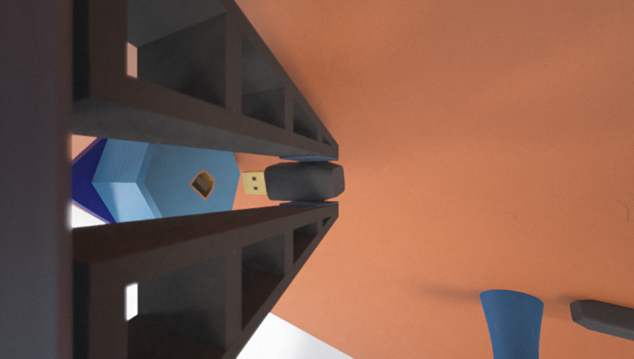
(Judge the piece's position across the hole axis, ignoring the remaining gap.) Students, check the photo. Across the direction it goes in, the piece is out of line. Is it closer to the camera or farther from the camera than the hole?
Farther
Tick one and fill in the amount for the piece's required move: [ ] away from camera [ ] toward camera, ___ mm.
Toward camera, 4 mm
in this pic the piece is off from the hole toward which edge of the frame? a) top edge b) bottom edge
a
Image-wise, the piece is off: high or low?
High
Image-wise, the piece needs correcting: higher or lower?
Lower
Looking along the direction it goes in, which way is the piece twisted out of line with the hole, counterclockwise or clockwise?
It's twisted 36° clockwise out of line.
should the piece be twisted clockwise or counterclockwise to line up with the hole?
counterclockwise
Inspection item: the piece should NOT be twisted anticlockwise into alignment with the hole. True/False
False
